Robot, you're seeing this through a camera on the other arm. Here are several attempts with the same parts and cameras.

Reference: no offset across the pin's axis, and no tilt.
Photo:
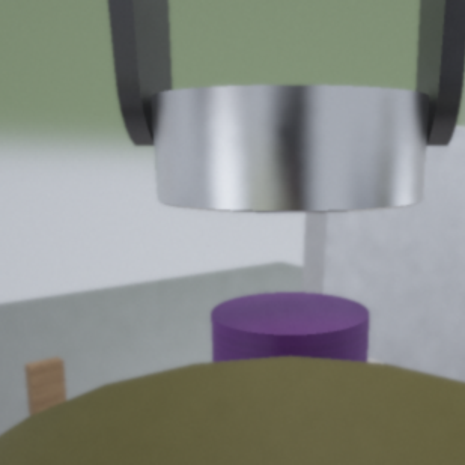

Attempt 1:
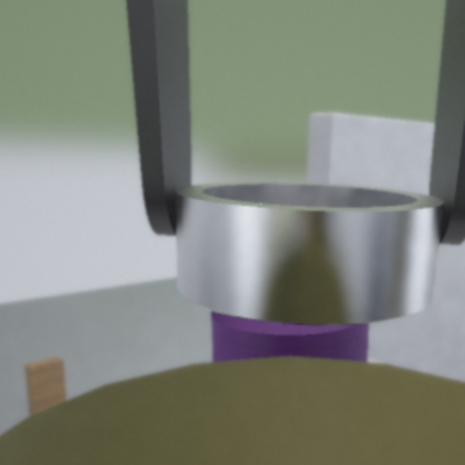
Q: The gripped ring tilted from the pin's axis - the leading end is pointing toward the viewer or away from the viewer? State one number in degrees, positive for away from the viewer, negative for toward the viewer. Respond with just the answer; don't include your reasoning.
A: 1
